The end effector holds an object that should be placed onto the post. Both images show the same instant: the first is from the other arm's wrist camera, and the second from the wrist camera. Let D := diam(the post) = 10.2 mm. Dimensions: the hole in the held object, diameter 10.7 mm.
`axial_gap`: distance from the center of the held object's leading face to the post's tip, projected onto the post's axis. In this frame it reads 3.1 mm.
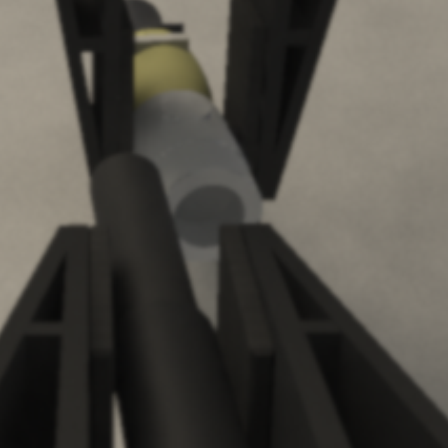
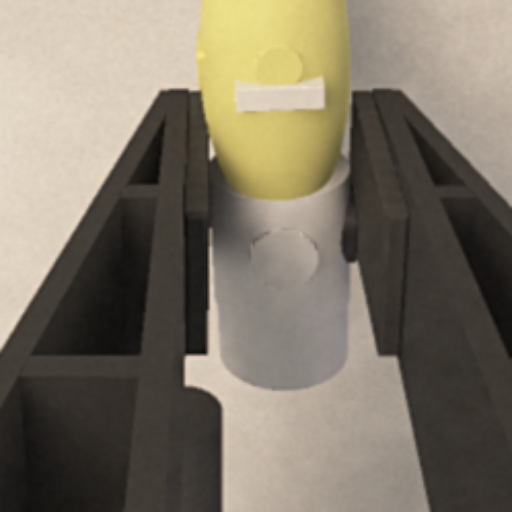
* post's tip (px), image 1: (125, 185)
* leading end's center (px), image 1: (209, 216)
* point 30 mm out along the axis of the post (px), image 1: (104, 91)
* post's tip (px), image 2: (180, 412)
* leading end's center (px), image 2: (283, 351)
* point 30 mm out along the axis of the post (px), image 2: (177, 190)
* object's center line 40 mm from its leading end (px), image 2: (274, 54)
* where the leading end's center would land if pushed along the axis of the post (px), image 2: (283, 372)
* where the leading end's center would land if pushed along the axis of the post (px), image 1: (213, 227)

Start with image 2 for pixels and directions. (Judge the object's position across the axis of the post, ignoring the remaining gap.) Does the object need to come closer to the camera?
Yes.

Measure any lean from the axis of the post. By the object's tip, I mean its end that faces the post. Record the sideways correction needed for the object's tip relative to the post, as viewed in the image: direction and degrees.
Left, 3°

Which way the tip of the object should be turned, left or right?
It should be turned to the left.
